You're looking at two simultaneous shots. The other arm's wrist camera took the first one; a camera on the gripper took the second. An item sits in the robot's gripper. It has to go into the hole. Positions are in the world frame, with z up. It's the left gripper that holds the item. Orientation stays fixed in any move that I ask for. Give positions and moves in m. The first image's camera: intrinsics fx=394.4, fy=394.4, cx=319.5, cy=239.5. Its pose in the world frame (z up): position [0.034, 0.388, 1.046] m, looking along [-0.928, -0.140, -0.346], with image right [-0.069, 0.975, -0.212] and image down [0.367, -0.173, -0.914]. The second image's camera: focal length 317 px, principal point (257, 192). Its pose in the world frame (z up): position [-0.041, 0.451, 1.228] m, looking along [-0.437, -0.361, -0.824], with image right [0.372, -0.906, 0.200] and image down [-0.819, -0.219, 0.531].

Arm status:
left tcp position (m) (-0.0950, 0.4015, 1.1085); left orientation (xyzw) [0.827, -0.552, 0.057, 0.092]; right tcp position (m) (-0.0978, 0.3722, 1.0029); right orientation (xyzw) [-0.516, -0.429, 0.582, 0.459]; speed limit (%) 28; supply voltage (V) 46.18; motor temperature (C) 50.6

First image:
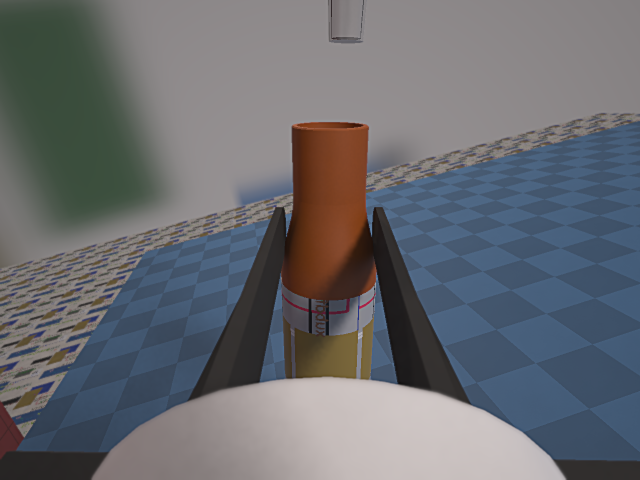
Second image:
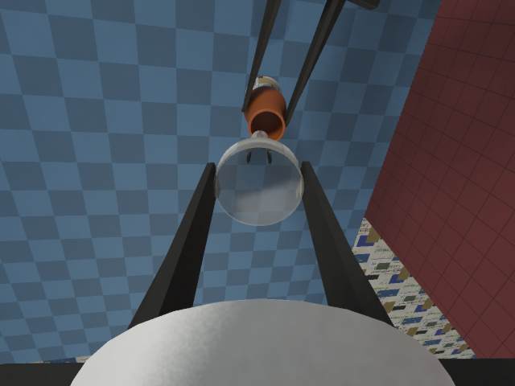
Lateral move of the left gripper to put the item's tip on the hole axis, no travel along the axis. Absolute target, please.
(-0.0934, 0.3972, 1.1094)
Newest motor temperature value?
50.6 C
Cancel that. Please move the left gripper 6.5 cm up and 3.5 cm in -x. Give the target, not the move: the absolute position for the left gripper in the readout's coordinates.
(-0.1300, 0.4015, 1.1735)
